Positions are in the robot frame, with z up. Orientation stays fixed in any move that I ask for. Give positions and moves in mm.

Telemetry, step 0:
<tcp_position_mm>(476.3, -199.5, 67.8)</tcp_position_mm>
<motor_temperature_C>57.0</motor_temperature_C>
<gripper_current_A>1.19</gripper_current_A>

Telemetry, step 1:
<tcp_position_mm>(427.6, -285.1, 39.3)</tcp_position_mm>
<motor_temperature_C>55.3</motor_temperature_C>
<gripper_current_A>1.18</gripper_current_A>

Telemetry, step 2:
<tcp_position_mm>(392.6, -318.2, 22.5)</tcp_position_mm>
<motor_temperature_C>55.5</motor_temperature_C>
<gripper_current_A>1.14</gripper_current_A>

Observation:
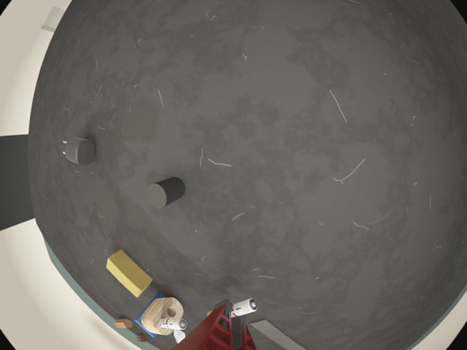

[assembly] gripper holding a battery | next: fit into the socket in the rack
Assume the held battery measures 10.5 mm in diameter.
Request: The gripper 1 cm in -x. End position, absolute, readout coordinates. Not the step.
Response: (382.6, -318.2, 22.5)
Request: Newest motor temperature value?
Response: 55.5 C
